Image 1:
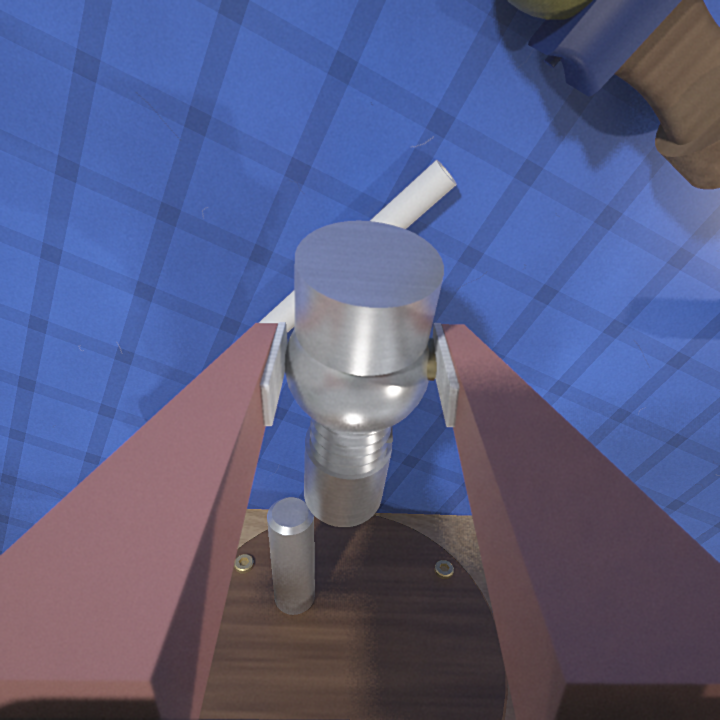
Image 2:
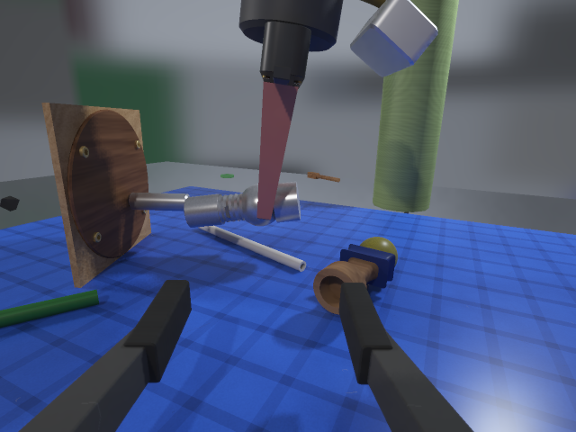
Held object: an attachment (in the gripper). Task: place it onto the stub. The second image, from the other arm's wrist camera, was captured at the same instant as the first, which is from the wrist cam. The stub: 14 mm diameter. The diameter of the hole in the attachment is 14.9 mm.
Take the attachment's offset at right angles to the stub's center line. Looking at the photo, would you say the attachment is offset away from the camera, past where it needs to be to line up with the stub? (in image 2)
No
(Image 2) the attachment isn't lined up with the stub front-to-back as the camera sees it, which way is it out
forward, toward the camera
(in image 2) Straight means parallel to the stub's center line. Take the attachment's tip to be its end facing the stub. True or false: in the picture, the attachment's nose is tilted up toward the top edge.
False
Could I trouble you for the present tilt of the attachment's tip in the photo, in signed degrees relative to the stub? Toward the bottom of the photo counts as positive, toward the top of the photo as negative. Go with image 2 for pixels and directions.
+7°
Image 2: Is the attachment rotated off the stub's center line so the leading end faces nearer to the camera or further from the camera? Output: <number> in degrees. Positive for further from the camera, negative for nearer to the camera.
5
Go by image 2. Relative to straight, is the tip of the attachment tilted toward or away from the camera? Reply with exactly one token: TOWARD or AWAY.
AWAY
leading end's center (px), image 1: (343, 491)
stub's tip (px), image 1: (290, 512)
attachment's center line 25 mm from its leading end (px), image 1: (348, 441)
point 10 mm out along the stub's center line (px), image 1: (289, 489)
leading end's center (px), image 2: (190, 212)
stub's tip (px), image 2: (189, 202)
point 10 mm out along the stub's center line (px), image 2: (201, 202)
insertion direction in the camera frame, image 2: [-1.00, -0.03, 0.00]
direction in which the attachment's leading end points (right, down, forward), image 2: [-0.99, 0.10, 0.09]
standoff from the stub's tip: 5.1 mm
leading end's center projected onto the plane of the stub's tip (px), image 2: (183, 212)
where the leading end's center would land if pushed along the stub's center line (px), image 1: (342, 502)
